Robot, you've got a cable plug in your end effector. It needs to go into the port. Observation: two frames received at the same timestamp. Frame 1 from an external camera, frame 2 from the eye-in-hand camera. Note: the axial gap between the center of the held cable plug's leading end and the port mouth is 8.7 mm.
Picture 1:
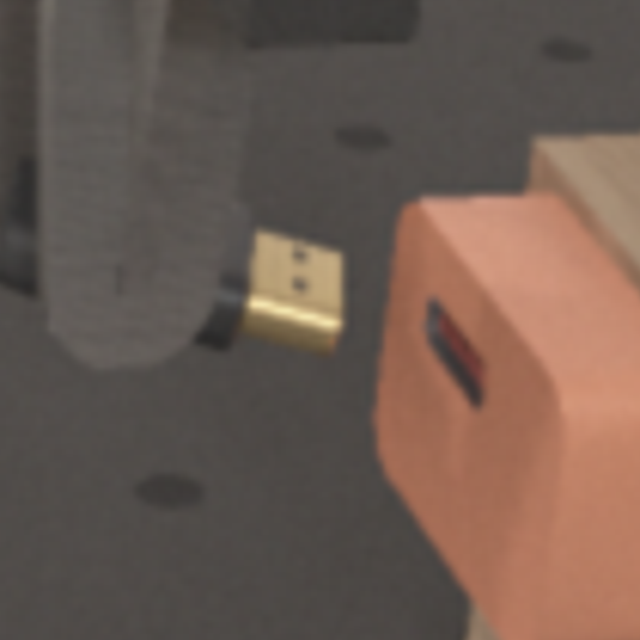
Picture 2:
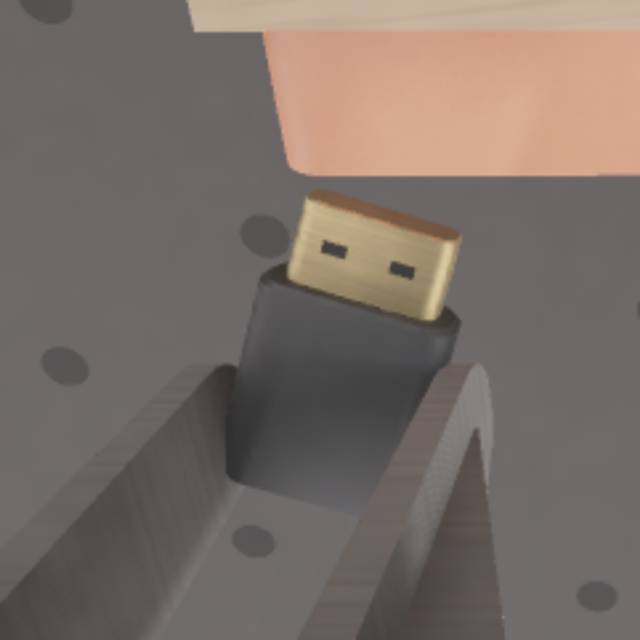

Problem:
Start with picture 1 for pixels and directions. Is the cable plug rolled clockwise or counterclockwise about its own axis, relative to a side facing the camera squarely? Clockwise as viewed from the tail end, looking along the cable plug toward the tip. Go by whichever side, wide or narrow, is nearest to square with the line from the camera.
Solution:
Clockwise

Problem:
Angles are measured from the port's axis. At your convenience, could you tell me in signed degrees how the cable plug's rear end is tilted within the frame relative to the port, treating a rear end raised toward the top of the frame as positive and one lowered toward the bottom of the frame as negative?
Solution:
+19°

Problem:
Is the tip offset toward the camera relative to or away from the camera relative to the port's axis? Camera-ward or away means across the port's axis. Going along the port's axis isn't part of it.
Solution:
Away

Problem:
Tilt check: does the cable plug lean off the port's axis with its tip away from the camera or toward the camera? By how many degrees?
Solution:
Toward, 11°

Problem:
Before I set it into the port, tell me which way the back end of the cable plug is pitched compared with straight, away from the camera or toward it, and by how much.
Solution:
Away from the camera by 11°
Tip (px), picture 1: (335, 305)
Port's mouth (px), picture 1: (454, 352)
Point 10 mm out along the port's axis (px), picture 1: (359, 359)
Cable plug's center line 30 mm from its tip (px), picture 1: (42, 227)
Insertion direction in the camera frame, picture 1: [0.86, -0.04, 0.50]
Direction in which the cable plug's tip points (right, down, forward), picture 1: [0.92, 0.28, 0.29]
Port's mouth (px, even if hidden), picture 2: (484, 138)
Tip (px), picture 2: (385, 214)
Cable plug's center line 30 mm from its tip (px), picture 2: (321, 457)
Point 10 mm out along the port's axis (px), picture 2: (493, 224)
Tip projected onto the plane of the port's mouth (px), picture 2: (374, 139)
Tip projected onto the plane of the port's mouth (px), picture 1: (416, 299)

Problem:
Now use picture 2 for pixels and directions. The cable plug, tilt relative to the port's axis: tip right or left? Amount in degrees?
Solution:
Right, 21°

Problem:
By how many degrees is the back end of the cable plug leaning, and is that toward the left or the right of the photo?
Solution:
21°, toward the left.
